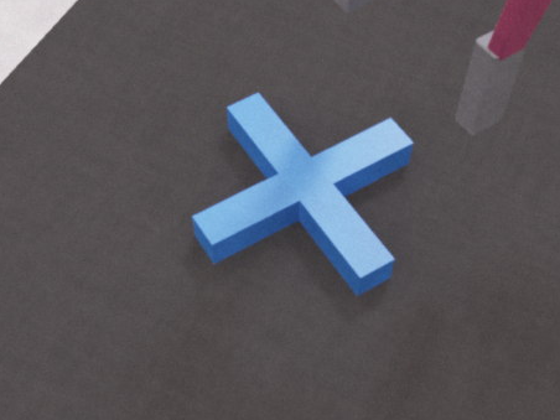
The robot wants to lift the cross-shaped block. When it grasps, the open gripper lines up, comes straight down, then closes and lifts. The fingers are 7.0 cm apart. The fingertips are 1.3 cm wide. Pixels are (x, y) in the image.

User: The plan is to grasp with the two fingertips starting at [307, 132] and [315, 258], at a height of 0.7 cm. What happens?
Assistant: It's held firmly, and lifts cleanly.
